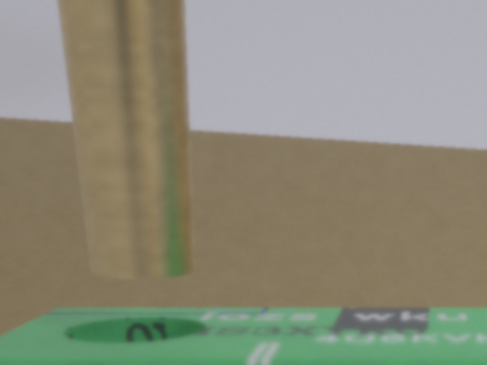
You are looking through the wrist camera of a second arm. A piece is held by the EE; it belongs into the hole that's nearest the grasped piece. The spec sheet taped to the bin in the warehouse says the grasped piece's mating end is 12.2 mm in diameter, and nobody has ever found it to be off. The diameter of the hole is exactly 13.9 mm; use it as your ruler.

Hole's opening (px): (136, 329)
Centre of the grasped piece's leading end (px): (143, 270)
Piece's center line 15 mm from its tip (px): (130, 105)
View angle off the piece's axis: 80.3°
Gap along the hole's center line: 5.9 mm
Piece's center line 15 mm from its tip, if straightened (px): (127, 105)
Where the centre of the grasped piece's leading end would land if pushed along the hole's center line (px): (149, 330)

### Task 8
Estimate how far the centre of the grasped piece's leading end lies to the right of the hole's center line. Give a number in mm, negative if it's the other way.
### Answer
1.3

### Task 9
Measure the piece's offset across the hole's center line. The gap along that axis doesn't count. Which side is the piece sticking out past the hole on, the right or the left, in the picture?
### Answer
right

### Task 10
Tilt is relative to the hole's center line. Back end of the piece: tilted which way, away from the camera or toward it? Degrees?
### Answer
Toward the camera, 2.5°

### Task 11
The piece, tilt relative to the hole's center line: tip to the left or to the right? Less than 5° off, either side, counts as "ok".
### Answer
ok

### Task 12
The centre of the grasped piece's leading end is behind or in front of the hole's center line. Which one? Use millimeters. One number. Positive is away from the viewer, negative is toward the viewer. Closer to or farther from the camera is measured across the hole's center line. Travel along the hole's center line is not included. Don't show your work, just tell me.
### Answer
-0.9
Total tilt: 2.6°
